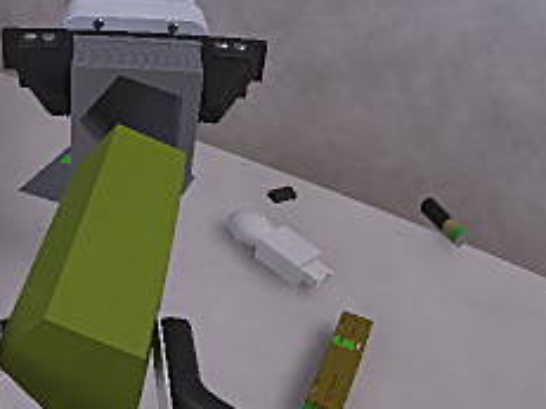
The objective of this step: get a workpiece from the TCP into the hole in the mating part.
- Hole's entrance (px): [134, 123]
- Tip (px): [134, 175]
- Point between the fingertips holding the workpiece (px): [77, 330]
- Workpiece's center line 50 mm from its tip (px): [99, 291]
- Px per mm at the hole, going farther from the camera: 2.3
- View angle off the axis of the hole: 30°
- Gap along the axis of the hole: 44.1 mm
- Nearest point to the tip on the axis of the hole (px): [134, 195]
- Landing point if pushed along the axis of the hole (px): [134, 106]
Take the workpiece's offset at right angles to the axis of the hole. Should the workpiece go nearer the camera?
No
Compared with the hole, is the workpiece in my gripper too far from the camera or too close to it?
It's too close to the camera.
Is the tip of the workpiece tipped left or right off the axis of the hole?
Right
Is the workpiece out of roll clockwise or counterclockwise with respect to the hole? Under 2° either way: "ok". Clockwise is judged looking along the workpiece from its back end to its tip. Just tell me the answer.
ok
